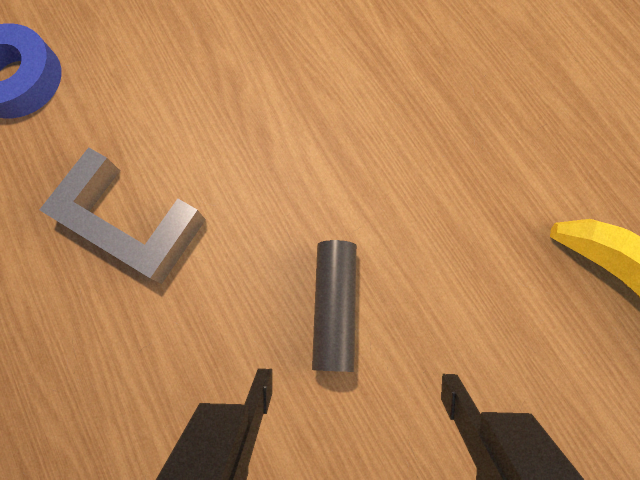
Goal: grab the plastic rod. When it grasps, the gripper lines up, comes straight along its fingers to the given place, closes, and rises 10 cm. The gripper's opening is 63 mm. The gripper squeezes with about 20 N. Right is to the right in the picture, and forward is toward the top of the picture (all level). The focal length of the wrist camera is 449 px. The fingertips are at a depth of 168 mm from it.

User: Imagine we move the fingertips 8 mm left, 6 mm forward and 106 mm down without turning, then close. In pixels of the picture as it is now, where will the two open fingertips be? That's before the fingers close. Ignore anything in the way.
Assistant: (281, 365) and (386, 368)

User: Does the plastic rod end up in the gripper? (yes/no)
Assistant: yes

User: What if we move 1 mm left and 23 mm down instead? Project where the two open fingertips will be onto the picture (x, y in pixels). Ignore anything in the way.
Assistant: (277, 379) and (427, 384)

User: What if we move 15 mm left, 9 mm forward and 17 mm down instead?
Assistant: (241, 356) and (392, 361)

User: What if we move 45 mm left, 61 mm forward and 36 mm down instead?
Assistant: (193, 249) and (321, 252)

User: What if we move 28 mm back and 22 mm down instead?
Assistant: (277, 451) and (433, 457)

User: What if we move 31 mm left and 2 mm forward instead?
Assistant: (190, 374) and (357, 379)

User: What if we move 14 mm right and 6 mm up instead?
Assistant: (308, 381) and (485, 387)

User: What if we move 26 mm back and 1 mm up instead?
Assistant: (269, 457) and (447, 463)

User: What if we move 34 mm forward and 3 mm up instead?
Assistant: (273, 288) and (436, 292)
